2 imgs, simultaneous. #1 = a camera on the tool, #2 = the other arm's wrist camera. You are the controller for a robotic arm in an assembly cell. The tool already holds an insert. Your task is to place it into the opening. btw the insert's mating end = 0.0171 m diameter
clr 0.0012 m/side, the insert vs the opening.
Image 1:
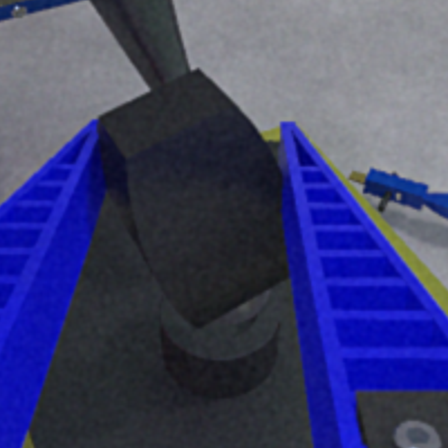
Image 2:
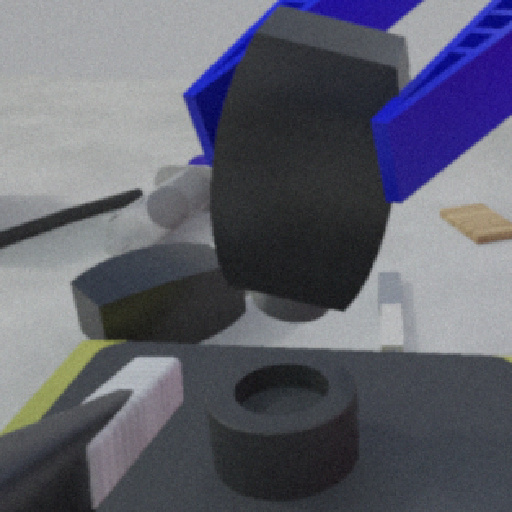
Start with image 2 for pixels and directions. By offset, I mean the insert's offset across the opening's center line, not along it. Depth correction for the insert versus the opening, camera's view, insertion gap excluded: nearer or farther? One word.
nearer
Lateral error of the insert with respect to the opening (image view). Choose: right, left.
Right
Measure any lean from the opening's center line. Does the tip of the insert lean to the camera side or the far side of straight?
It leans to the far side, by 11°.
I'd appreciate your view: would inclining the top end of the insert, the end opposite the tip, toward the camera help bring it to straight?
No
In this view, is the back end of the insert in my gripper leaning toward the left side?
No
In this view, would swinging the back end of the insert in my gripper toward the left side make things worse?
No
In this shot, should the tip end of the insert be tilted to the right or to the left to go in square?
It should be tilted to the right.
